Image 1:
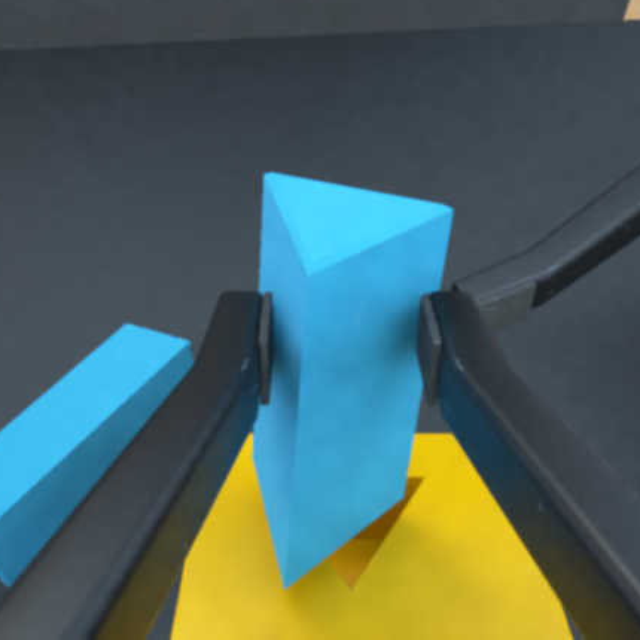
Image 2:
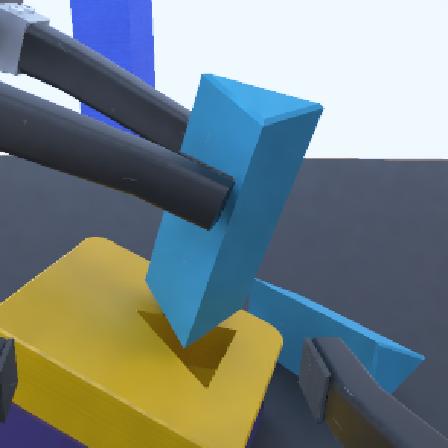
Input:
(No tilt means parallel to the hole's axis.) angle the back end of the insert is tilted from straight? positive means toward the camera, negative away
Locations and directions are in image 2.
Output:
+3.5°

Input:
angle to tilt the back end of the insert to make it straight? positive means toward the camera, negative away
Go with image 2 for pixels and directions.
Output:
-3.5°

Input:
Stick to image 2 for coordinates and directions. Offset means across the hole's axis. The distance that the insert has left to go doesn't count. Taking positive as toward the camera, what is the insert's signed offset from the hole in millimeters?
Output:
-8.6 mm

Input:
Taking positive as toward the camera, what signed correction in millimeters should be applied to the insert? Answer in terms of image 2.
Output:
+8.6 mm

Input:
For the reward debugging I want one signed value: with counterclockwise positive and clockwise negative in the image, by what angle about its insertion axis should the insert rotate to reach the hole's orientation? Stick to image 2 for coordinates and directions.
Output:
16.1°

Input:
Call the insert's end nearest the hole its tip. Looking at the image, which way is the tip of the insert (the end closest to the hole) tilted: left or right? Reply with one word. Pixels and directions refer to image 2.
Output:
right

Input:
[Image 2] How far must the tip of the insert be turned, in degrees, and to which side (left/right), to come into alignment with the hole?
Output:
5.4 degrees, left

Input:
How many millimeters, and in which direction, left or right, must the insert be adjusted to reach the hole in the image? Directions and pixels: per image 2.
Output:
5.6 mm, right

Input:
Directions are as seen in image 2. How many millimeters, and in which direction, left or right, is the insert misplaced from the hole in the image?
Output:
5.6 mm, left

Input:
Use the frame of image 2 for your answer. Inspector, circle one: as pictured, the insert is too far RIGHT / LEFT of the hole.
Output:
Left
